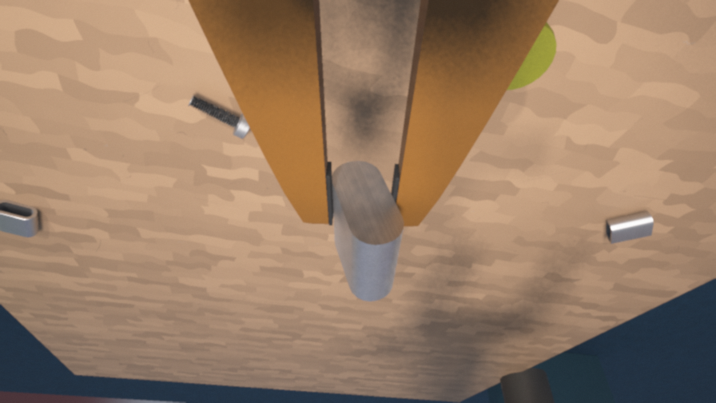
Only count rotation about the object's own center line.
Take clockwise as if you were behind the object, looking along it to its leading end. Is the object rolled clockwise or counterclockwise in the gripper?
Counterclockwise
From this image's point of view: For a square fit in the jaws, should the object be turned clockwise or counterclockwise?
Clockwise
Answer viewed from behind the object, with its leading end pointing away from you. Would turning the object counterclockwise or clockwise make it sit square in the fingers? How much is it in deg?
Clockwise, 19 deg
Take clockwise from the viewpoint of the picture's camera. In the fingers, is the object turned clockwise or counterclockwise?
Counterclockwise
